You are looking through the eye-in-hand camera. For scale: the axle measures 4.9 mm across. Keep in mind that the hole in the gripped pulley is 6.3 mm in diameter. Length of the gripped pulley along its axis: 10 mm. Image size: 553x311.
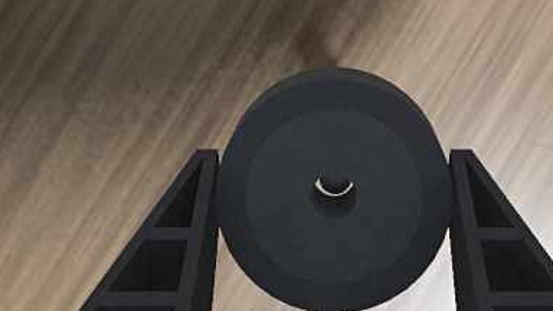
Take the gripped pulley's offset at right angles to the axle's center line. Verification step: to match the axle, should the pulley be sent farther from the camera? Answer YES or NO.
YES
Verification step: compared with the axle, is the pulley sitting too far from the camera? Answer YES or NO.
NO
